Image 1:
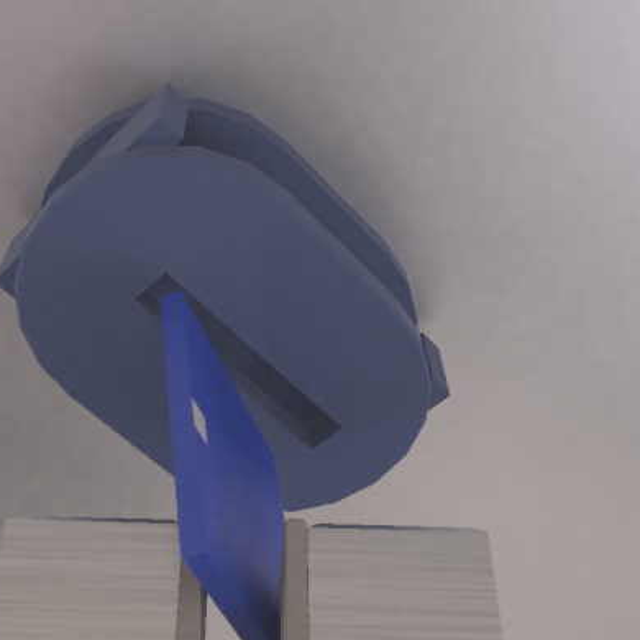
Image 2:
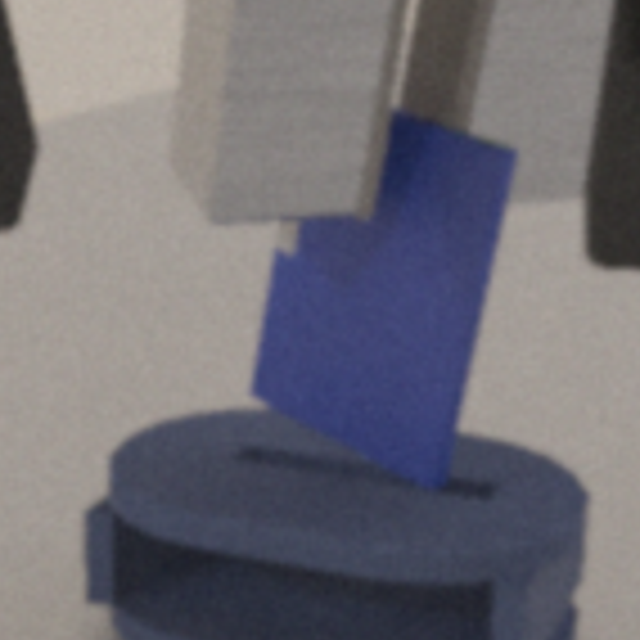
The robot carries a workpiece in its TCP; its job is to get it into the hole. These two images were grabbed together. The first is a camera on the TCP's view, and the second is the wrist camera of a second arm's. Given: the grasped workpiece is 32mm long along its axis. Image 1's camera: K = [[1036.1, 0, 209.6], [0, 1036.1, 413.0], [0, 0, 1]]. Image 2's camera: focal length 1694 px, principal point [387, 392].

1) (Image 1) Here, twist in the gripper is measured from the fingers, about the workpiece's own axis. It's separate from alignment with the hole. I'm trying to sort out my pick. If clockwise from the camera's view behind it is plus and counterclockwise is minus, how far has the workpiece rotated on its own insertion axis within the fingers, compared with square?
-23.1°
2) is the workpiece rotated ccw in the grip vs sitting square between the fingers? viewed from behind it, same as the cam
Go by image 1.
yes
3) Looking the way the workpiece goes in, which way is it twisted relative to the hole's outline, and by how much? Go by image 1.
Clockwise, 21.6°
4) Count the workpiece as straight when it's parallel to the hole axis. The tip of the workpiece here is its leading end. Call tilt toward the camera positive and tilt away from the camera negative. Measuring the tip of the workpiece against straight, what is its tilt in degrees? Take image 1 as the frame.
+5.0°
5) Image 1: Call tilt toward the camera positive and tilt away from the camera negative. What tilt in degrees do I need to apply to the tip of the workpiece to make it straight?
-5.0°
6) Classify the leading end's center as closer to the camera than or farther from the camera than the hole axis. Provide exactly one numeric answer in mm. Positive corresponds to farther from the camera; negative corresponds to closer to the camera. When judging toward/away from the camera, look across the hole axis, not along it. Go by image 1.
-0.4
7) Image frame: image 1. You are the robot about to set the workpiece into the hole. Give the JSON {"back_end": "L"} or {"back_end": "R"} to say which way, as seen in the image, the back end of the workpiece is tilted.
{"back_end": "R"}
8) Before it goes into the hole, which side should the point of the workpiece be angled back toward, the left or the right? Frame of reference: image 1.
It should be angled back toward the right.
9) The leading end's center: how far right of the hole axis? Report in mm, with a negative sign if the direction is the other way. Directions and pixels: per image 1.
-2.2
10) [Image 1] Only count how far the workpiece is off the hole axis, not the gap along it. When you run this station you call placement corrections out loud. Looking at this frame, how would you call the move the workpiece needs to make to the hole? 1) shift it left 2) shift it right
2
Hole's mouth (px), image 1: [242, 366]
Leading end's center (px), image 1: [220, 380]
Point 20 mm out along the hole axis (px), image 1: [238, 492]
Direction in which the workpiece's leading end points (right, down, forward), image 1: [-0.08, -0.66, 0.75]
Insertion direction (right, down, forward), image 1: [0.04, -0.59, 0.80]
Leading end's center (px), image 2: [343, 440]
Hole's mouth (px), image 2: [365, 472]
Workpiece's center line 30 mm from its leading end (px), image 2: [403, 135]
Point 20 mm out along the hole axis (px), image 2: [372, 271]
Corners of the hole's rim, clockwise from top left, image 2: [231, 459], [249, 445], [502, 485], [489, 500]
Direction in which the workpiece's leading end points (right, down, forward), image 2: [-0.19, 0.92, 0.33]
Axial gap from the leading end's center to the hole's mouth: 3.4 mm
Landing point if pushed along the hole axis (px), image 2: [342, 473]
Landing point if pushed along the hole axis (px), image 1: [221, 362]
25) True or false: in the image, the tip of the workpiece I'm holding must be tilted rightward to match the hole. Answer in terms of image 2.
True
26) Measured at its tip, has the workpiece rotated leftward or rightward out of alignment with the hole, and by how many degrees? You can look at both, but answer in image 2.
Leftward, 8.7°
